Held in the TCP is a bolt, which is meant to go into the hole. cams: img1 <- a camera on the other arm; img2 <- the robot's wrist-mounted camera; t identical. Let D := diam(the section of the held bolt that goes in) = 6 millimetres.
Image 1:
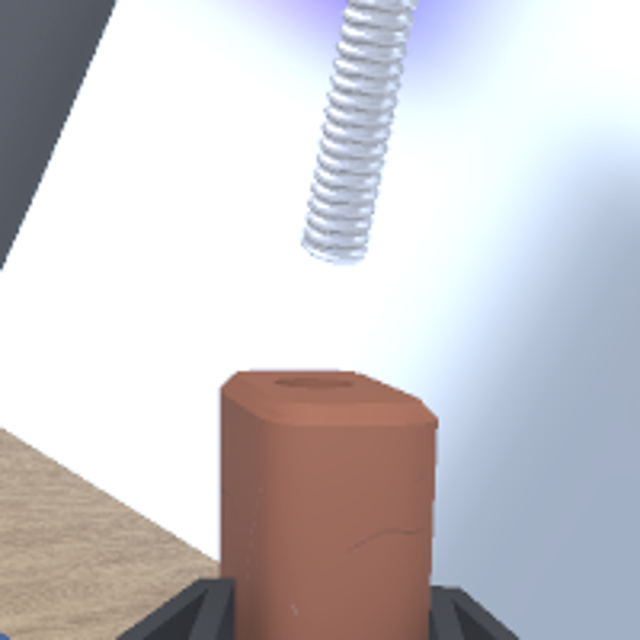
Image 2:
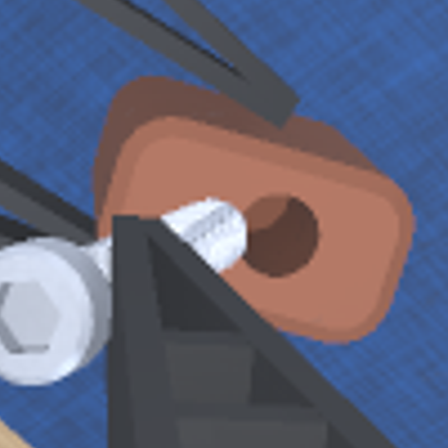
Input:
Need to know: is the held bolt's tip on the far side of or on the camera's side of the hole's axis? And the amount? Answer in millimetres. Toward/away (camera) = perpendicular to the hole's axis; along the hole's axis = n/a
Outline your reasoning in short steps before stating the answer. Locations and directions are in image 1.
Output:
Leading end at [332, 251], hole at [314, 383]
Gap along the axis ≈ 12.1 mm
Pushed straight in, it lands at [330, 392]
Its miss has a component of 9.2 px towards the camera
Scale that way ≈ 1.39 px/mm
Offset = 9.2 / 1.39 = 6.6 mm
Final answer: camera's side, 6.6 mm
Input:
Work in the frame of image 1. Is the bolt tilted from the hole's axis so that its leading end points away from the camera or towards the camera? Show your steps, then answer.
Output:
If it were straight, the bolt would be seen about 88° from end-on
It's seen about 69° from end-on
Its back end leans 88 - 69 = 19° towards the camera, so its leading end points away from the camera
Final answer: away
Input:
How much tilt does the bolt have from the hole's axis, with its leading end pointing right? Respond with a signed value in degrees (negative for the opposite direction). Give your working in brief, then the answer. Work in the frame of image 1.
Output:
Leading end at [332, 251]
10 mm back along its center line: [355, 135]
If it were straight, that would be at [335, 127]
The difference has a component of 19.6 px right
At about 11.93 px/mm, that's 19.6 / 11.93 = 1.6 mm
Its back end leans asin(1.6 / 10) = 9° that way, so its leading end points left
Final answer: -9
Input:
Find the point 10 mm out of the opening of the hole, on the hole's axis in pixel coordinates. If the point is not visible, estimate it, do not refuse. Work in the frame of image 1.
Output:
[315, 271]
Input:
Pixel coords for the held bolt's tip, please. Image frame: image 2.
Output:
[215, 233]
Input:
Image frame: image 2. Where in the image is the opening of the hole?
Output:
[277, 235]
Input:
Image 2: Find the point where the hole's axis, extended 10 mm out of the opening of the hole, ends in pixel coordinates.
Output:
[289, 254]
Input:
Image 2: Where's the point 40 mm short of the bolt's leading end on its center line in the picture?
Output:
[39, 310]
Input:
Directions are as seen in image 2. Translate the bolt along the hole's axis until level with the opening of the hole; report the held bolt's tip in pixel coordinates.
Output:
[205, 212]
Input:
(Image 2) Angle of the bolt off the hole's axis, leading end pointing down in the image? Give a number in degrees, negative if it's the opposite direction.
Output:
1
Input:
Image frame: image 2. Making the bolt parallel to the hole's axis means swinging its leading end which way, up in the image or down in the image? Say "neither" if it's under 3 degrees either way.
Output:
neither
